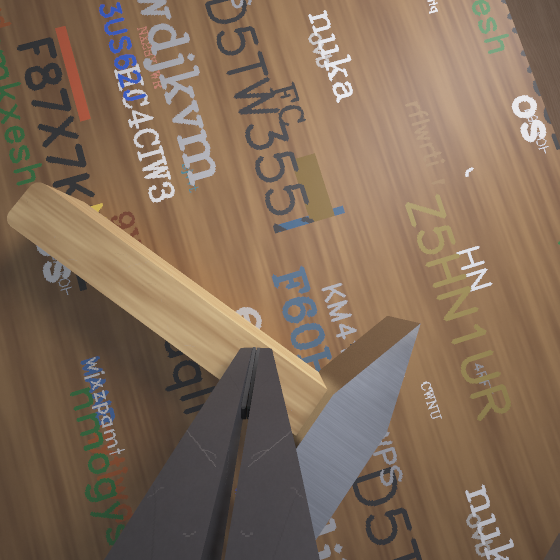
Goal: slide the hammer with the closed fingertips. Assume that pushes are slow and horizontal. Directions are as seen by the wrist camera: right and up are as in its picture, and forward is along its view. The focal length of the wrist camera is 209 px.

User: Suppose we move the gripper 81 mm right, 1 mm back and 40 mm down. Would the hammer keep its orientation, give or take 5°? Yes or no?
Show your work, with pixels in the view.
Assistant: The push goes from [256, 351] to [414, 429].
In the view, it goes mostly right.
The center of mass is at [313, 415]. Projected to the push's height, it's at [316, 426].
The push's line passes above the center of mass.
Pushing right, above the center of mass, turns it clockwise.
Answer: No
